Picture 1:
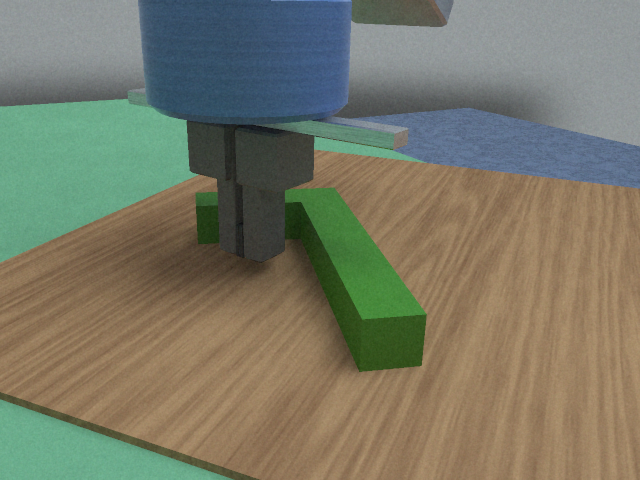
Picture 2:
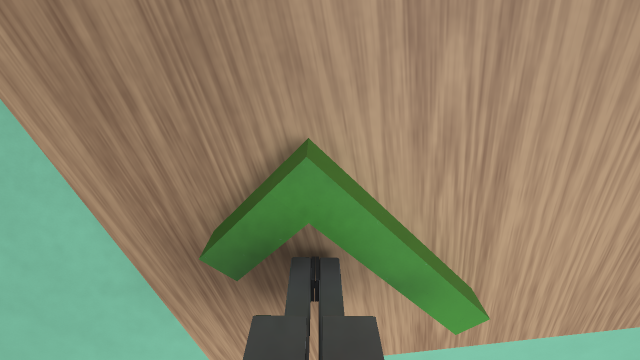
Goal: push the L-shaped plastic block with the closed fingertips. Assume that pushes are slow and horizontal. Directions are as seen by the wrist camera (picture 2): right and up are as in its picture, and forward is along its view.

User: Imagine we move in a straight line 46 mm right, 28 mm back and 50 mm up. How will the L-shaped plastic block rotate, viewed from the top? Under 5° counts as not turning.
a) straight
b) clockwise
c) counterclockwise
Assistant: b

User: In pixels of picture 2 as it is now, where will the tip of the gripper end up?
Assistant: (430, 165)
